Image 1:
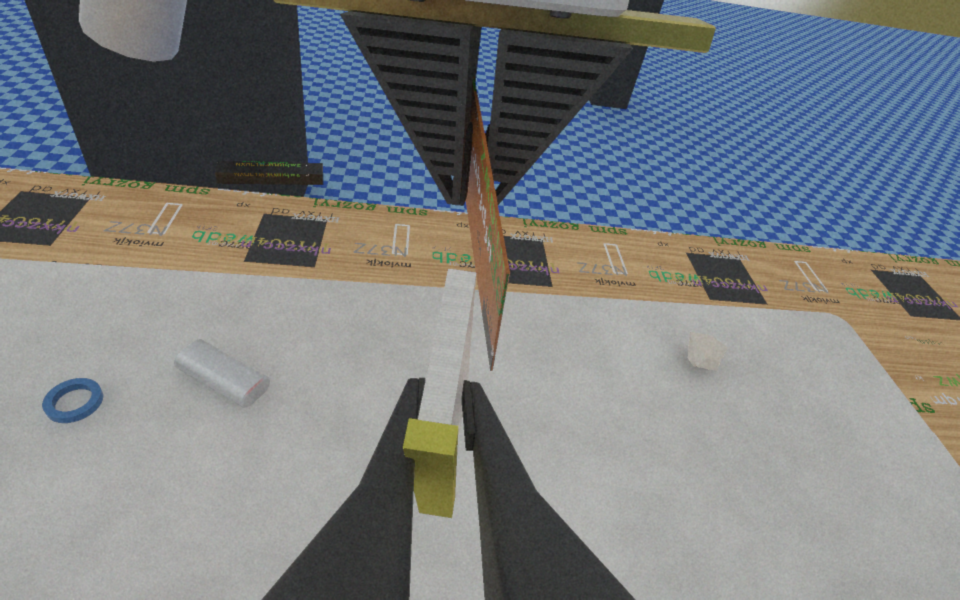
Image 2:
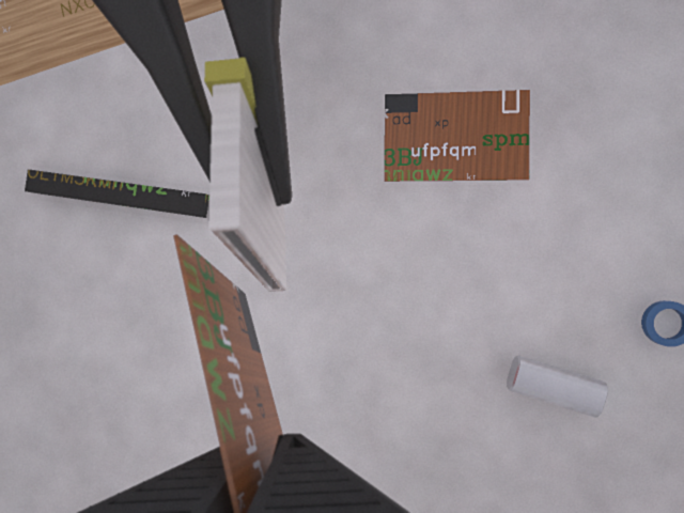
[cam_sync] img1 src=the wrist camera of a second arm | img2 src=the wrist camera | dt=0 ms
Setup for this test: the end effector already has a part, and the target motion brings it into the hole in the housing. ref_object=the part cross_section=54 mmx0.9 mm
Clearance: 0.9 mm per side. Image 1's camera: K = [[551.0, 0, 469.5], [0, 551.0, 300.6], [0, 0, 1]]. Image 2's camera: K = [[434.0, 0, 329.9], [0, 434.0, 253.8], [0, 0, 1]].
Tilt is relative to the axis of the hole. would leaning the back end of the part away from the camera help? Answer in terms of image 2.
yes
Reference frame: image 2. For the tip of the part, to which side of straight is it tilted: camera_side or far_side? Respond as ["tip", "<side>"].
["tip", "far_side"]
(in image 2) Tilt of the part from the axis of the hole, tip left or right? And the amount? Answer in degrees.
Left, 14°
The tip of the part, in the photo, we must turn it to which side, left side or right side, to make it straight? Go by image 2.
right
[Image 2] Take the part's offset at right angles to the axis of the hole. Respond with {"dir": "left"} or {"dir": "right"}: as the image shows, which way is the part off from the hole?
{"dir": "left"}
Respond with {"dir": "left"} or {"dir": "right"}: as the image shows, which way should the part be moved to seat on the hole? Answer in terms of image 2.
{"dir": "right"}
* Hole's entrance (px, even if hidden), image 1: [460, 332]
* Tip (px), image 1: [498, 330]
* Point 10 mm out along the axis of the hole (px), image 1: [465, 300]
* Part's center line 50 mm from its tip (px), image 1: [475, 185]
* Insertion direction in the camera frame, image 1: [-0.14, 0.84, -0.52]
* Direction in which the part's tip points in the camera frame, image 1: [0.11, 0.86, -0.50]
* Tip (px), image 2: [217, 270]
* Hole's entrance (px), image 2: [257, 267]
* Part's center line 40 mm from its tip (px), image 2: [256, 426]
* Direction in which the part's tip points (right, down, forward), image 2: [-0.31, -0.90, 0.31]
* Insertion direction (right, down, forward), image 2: [-0.06, -0.95, 0.30]
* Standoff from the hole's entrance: 0.8 mm
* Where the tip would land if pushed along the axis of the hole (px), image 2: [217, 267]
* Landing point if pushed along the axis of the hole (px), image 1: [498, 332]
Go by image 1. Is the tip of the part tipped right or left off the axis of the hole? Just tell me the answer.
Right
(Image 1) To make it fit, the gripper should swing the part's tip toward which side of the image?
Left
